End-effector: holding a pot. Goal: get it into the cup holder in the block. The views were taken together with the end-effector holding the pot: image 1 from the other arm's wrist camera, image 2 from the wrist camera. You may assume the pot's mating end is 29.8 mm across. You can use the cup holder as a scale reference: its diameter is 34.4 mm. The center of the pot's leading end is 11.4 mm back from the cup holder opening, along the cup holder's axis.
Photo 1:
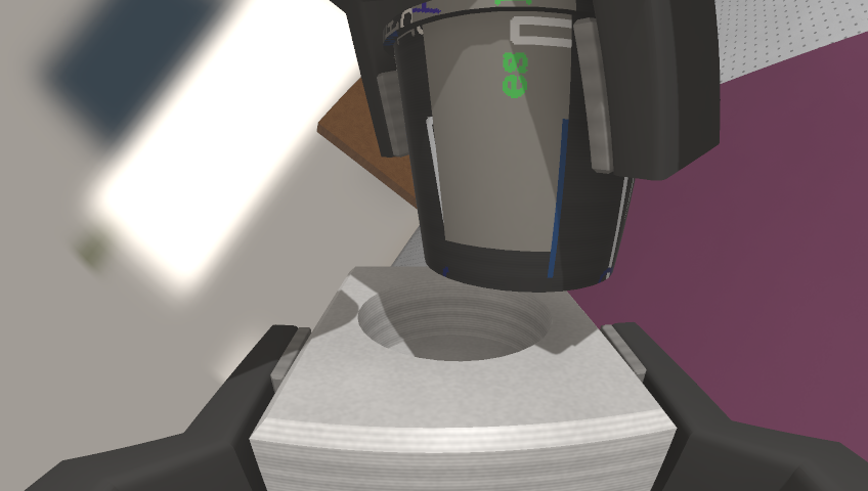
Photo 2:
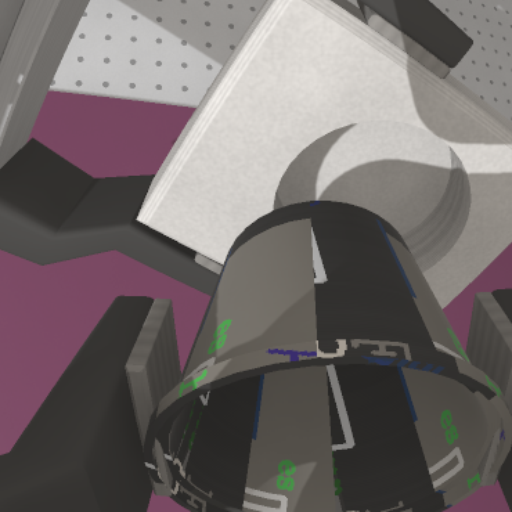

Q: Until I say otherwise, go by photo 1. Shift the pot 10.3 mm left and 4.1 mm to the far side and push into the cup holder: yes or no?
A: Yes. It's already straight, so go ahead.
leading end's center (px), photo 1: [519, 258]
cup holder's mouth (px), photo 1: [455, 311]
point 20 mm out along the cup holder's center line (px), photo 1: [456, 198]
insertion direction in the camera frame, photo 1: [0.00, 0.97, 0.25]
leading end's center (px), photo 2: [318, 280]
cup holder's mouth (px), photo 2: [374, 213]
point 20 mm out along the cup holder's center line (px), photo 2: [392, 292]
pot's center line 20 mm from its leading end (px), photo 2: [324, 380]
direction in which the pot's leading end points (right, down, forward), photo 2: [0.01, -0.50, 0.86]
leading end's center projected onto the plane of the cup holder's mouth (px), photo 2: [315, 237]
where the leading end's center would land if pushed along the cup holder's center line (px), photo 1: [514, 323]
